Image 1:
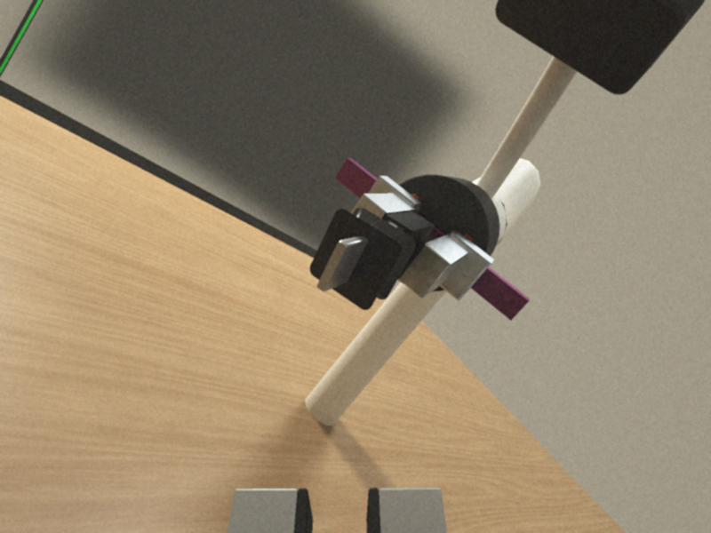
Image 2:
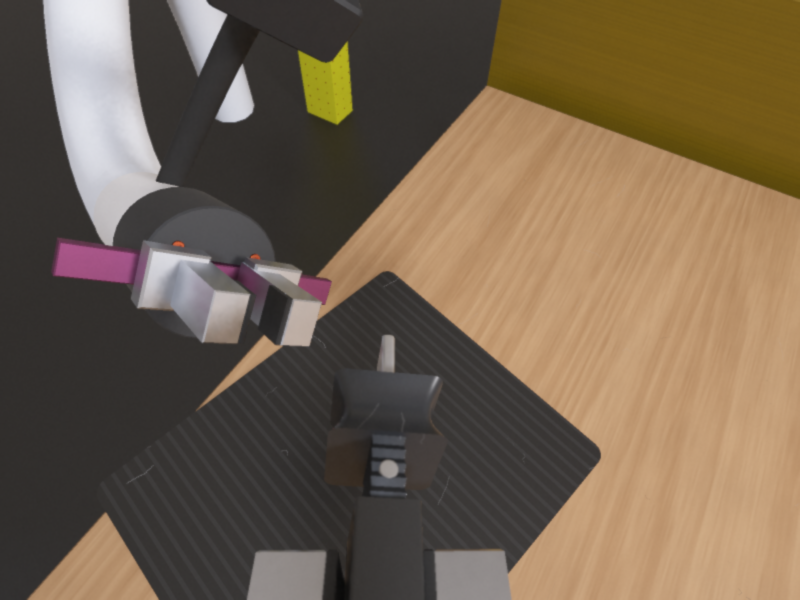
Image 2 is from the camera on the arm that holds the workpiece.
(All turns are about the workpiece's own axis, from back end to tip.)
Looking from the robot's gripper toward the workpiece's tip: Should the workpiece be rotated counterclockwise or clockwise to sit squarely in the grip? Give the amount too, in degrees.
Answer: Counterclockwise, 8 degrees
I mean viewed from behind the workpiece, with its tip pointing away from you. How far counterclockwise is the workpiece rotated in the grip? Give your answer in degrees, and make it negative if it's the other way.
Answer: -8
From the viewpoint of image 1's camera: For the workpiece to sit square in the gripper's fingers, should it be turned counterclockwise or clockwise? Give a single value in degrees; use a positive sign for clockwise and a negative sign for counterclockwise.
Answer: +8
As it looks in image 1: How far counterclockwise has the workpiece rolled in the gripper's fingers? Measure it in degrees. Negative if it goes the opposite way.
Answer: +8
